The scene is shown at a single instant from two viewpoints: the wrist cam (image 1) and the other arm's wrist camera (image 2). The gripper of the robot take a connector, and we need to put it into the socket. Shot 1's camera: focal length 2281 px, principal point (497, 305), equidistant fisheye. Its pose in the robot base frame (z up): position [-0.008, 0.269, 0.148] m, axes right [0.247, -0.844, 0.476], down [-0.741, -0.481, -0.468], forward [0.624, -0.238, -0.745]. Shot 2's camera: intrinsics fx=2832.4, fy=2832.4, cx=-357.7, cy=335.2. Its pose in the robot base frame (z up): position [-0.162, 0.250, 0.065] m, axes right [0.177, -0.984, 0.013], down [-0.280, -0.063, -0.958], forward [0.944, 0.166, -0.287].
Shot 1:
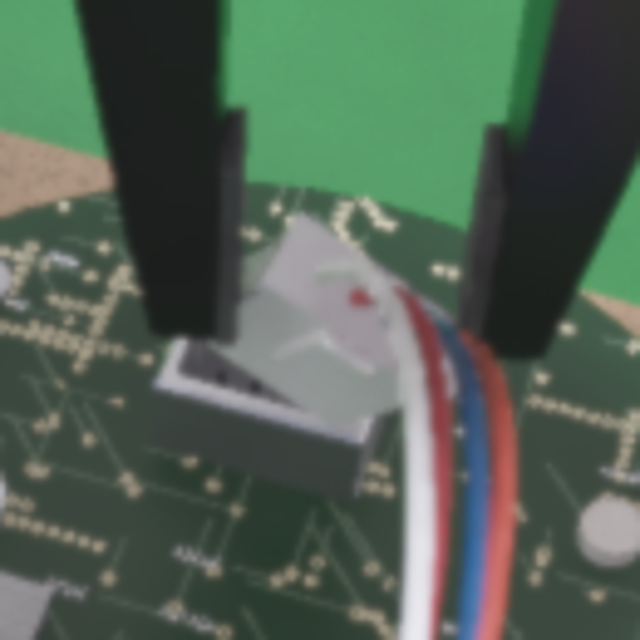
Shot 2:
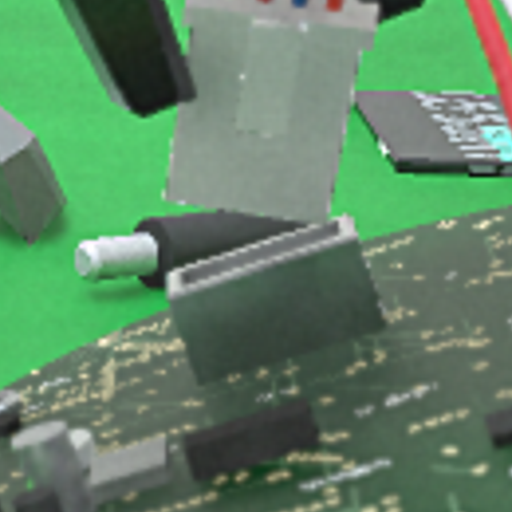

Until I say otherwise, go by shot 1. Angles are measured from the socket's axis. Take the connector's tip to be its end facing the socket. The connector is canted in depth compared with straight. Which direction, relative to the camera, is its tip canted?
Away from the camera
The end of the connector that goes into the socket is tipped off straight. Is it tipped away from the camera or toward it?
away
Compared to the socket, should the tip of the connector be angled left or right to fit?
Right.
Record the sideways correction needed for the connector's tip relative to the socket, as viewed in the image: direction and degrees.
Right, 19°
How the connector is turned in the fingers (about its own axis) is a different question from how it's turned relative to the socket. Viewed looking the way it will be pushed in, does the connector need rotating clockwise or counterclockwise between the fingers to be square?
counterclockwise
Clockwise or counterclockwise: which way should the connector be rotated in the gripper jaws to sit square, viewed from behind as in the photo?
Counterclockwise
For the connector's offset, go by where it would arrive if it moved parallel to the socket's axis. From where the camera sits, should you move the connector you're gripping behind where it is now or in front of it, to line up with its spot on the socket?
Behind
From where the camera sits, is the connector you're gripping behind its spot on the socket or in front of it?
In front
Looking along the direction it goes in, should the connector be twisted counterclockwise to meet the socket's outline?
Yes.
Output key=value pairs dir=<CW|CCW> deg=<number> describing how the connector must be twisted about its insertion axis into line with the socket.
dir=CCW deg=7
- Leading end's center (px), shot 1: (276, 351)
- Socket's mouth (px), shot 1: (273, 372)
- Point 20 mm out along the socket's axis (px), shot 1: (284, 216)
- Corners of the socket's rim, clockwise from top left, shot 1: (196, 320), (372, 369), (352, 425), (173, 374)
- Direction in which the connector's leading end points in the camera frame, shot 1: [-0.42, 0.16, 0.89]
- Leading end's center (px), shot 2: (246, 199)
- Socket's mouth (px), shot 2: (258, 253)
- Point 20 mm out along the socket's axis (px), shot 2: (189, 55)
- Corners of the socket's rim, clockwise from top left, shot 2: (178, 271), (337, 219), (341, 235), (179, 288)
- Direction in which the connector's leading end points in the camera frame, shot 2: [-0.02, 0.80, 0.59]
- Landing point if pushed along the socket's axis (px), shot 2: (266, 257)
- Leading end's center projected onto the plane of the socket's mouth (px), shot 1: (273, 394)
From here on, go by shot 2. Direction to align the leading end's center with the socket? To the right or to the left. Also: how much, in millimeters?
Left, 0.6 mm
